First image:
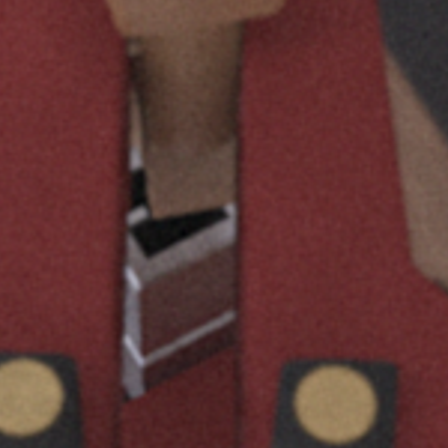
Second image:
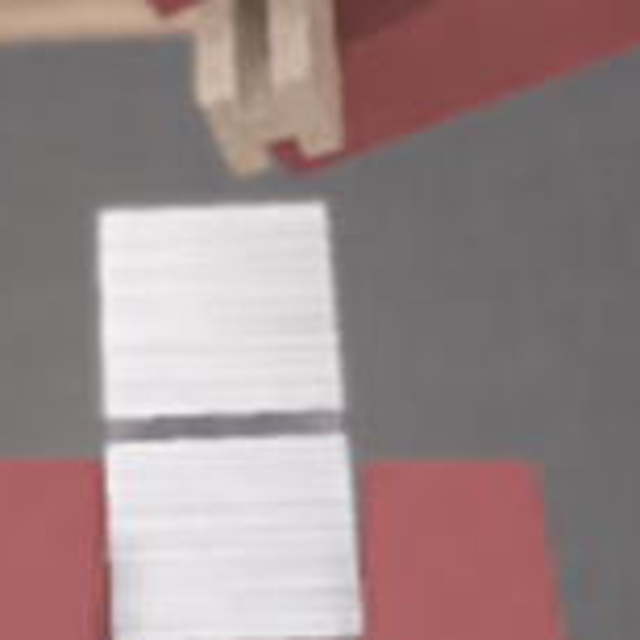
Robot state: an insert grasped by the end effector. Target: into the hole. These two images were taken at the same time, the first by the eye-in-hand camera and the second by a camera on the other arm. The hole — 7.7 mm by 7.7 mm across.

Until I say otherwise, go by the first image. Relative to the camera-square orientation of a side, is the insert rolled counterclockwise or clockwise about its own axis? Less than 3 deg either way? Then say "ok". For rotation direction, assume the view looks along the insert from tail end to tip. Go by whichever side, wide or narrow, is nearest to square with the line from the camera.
counterclockwise
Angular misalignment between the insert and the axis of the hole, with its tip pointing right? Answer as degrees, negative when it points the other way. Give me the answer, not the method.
1
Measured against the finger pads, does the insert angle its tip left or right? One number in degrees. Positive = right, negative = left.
1
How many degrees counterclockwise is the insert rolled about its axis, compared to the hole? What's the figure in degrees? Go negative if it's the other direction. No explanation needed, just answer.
-19
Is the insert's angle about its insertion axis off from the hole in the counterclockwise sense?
No.
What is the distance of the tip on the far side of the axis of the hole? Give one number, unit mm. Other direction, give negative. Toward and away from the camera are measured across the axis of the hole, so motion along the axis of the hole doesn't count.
-3.7
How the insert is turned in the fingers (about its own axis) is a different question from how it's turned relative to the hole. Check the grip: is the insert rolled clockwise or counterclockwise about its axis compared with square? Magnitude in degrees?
counterclockwise, 12 deg
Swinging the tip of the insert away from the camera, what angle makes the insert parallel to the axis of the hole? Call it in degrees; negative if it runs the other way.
-1
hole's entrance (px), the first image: [165, 201]
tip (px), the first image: [187, 175]
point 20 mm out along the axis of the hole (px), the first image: [162, 81]
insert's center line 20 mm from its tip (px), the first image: [185, 45]
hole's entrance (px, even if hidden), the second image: [212, 277]
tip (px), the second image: [272, 127]
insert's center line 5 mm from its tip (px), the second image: [268, 65]
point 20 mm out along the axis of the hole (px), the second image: [197, 29]
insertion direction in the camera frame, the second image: [0.03, 0.84, -0.53]
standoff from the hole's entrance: 11.4 mm
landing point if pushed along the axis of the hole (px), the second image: [283, 272]
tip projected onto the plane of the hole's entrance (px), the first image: [187, 239]
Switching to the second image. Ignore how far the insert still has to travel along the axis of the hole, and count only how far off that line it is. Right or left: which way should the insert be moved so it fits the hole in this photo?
left
